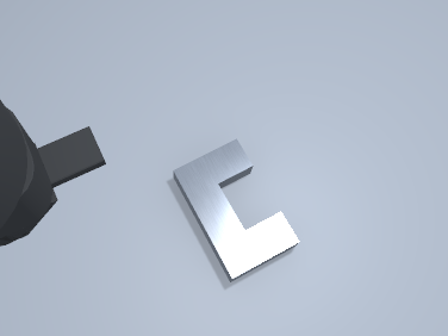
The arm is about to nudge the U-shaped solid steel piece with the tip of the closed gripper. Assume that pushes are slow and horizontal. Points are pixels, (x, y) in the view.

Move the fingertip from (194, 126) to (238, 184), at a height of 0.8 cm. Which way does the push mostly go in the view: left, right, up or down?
down

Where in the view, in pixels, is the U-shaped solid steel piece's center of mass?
(228, 210)

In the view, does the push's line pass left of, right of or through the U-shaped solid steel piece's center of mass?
Right of it

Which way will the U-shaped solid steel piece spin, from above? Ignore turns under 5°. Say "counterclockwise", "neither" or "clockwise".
clockwise
